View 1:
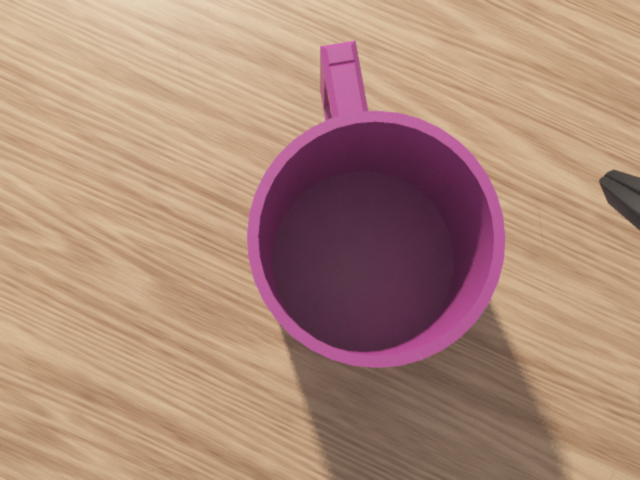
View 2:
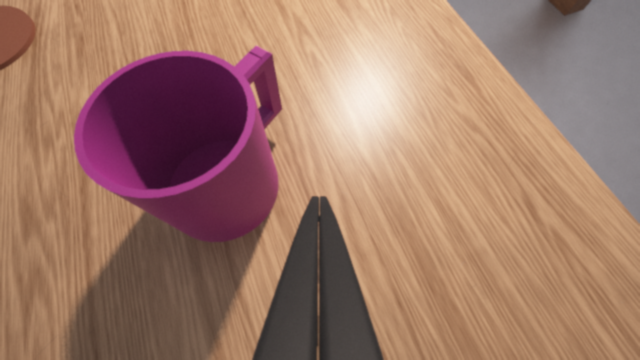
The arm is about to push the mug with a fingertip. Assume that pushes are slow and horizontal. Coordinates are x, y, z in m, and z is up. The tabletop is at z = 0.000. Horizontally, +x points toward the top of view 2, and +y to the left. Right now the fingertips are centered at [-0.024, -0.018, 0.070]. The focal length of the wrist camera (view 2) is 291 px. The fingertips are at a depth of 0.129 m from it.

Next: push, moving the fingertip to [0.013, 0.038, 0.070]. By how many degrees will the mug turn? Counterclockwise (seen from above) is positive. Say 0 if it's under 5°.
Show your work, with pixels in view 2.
The push goes from [319, 205] to [207, 133].
In view 2, it goes mostly left.
The center of mass is at [212, 156]. Projected to the push's height, it's at [189, 123].
The push's line passes through the center of mass.
Pushing left, through the center of mass, slides it with almost no turn.
Answer: 0
